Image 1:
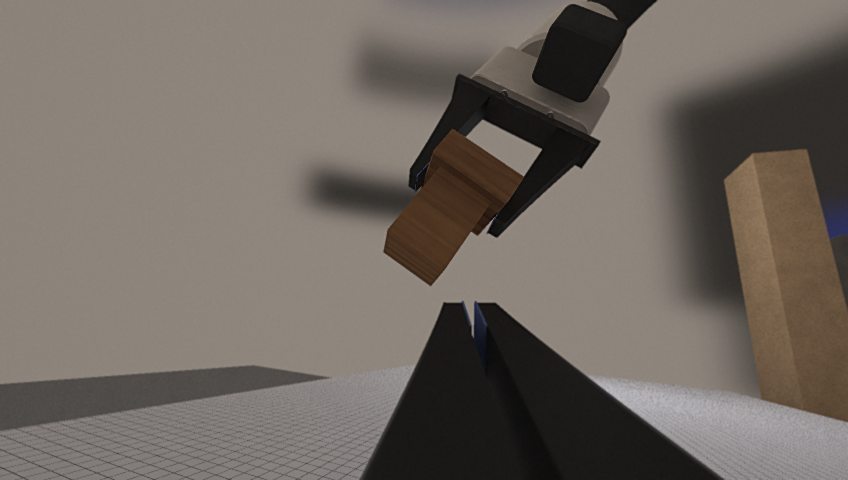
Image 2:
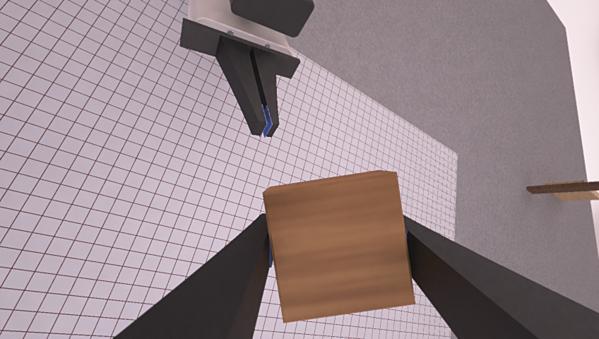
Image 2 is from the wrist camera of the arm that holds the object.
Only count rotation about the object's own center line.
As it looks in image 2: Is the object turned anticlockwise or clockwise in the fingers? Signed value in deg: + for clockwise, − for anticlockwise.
-9

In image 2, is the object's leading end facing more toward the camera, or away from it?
Away

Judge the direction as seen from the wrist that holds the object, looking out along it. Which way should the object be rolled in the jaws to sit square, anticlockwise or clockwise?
Clockwise

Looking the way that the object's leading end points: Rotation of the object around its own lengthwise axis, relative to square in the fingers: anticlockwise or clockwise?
Anticlockwise
